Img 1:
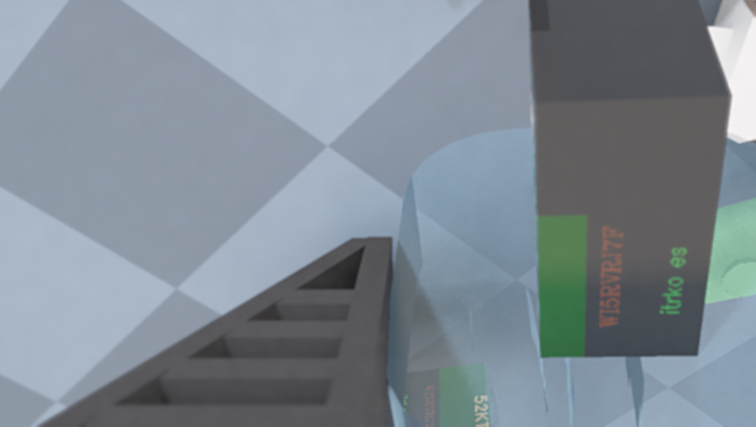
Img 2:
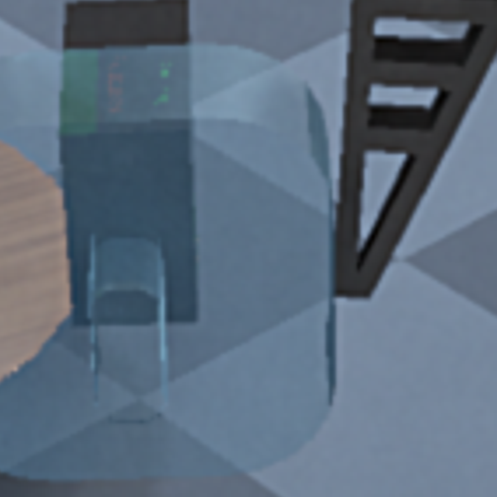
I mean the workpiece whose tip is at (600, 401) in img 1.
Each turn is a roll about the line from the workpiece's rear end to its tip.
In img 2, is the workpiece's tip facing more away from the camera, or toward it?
toward
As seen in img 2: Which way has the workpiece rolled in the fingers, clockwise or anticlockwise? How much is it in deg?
anticlockwise, 4°
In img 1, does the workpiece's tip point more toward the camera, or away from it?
away
